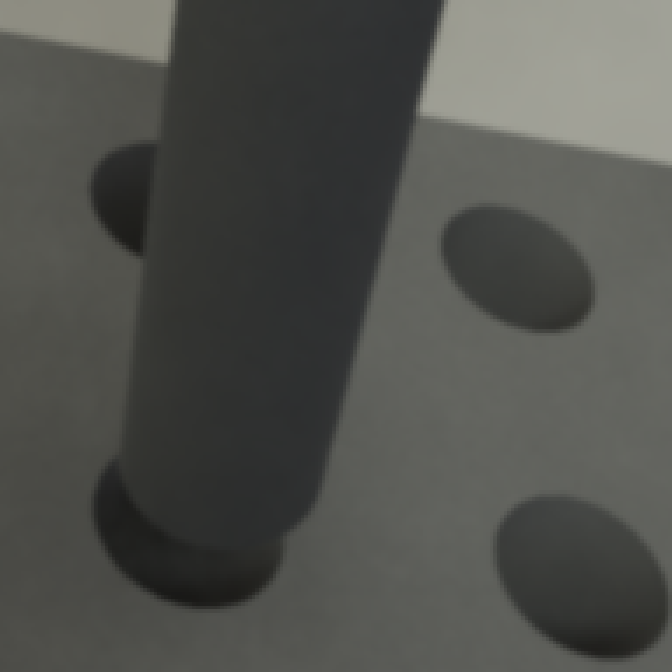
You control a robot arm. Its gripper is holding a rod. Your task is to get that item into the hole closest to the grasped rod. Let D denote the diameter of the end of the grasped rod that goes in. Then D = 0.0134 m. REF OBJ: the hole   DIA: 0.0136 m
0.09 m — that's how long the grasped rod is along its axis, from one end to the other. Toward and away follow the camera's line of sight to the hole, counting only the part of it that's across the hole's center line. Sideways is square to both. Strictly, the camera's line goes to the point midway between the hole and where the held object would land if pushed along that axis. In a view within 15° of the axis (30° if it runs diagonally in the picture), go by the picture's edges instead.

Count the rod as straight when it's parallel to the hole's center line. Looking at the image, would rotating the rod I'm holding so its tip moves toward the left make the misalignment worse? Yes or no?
No

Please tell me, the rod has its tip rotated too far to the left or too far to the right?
Too far to the right.

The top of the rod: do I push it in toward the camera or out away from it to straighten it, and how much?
Out away from the camera, 6 degrees
